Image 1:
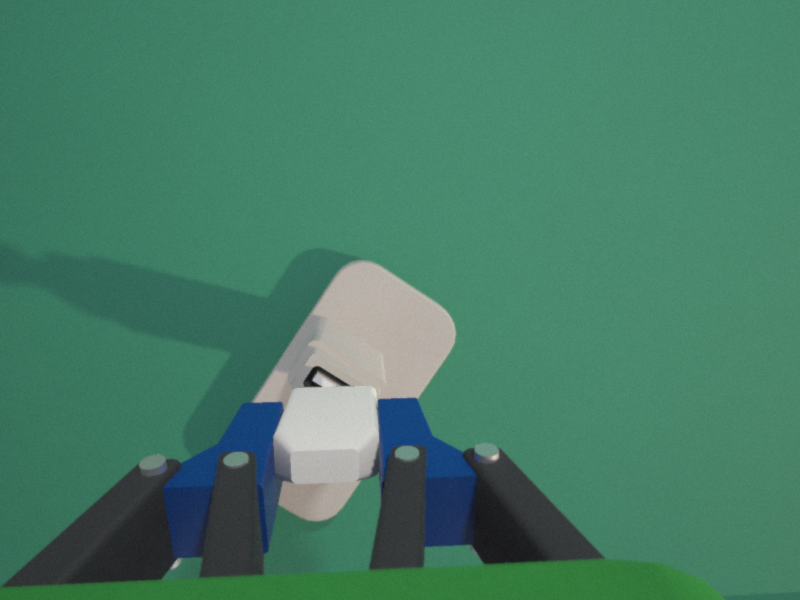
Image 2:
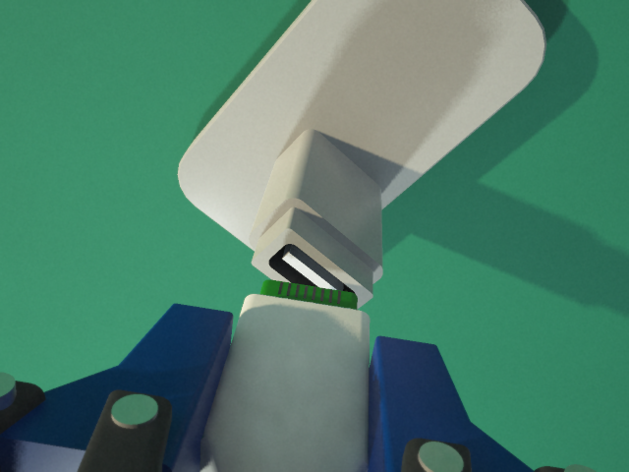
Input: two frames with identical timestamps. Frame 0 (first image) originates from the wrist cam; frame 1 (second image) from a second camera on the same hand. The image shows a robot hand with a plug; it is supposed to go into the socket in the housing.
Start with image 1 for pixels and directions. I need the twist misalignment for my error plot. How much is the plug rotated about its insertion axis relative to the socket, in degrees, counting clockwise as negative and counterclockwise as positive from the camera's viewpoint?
35°
